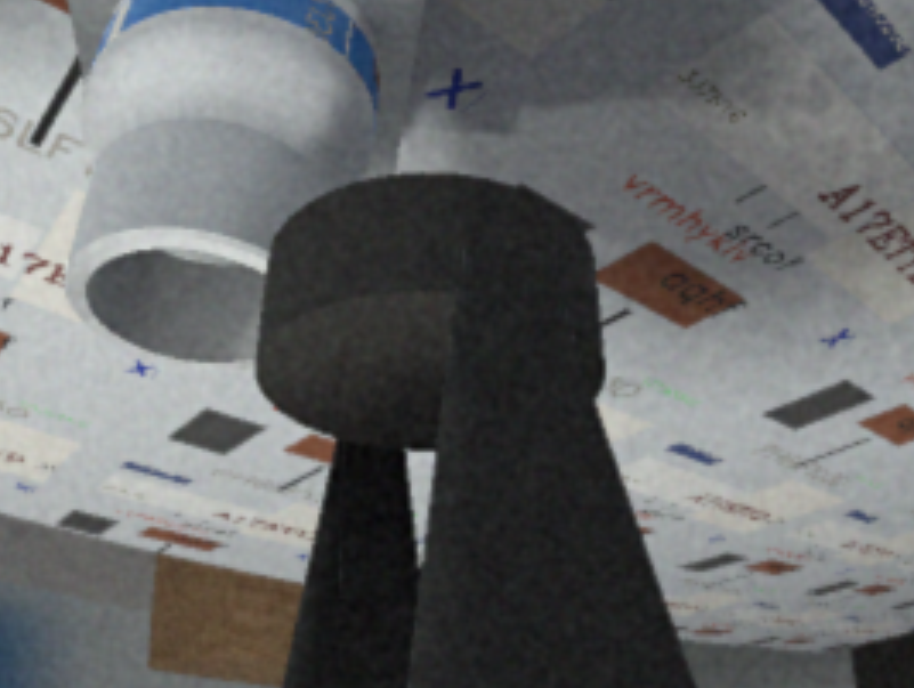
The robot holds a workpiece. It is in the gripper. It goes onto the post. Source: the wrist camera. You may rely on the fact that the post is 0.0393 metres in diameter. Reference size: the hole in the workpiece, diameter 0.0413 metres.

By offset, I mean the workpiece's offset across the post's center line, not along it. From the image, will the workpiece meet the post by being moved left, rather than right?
Yes

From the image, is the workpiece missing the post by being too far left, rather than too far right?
No

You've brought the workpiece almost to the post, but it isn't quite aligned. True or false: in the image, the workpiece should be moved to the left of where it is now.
True

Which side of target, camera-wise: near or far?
Near.

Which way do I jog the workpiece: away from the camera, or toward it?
away
